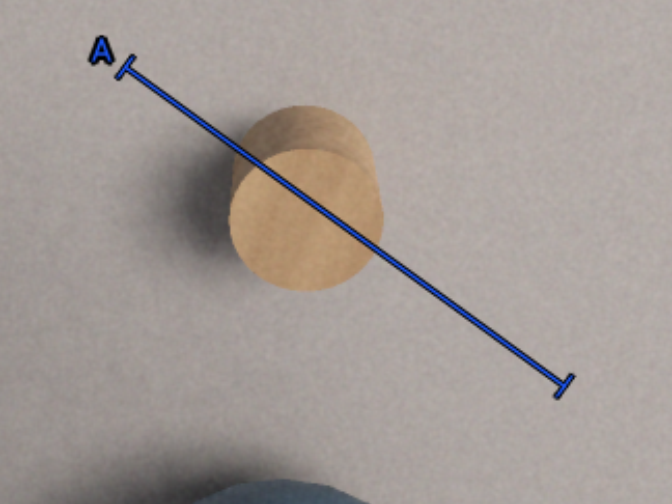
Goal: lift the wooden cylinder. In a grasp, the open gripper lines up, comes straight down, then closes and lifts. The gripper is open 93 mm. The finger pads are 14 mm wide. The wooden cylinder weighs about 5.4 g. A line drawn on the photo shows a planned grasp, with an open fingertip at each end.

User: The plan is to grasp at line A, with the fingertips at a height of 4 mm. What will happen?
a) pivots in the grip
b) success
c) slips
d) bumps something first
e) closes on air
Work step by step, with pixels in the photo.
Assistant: Open fingertips: [125, 67] and [564, 386]
Way in: clear.
The fingers overlap it by 17 mm from their tips.
Width at the pads: 23 mm
Once gripped, the pads press on it head-on.
Weight: about 5.4 g
Center of mass: [305, 196], 2 mm horizontally from the middle of where it's gripped
The pads can hold that.
Answer: b
